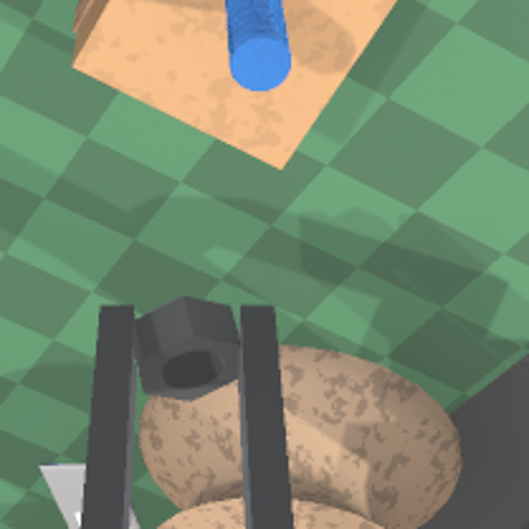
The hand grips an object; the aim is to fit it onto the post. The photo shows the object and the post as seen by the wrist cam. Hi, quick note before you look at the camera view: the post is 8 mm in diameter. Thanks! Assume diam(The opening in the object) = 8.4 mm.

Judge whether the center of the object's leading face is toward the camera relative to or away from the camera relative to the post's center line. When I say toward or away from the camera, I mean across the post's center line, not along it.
Away
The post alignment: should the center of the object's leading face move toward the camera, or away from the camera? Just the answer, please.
Toward
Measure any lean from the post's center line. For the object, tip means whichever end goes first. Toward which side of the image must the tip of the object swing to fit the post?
Right
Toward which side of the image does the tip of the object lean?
Left
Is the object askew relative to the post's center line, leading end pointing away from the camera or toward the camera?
Toward
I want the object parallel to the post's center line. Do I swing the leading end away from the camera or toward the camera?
Away
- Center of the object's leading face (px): (181, 328)
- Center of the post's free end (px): (260, 65)
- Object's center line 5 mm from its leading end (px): (189, 358)
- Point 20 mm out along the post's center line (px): (268, 141)
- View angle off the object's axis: 54°
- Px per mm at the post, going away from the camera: 7.2
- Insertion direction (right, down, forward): [0.00, -0.50, 0.86]
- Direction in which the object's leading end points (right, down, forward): [-0.20, -0.72, 0.67]
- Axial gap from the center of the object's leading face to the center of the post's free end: 9.1 mm
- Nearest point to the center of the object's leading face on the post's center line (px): (263, 98)
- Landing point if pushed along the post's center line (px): (182, 288)
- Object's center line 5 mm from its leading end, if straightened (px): (181, 351)
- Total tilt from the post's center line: 20°
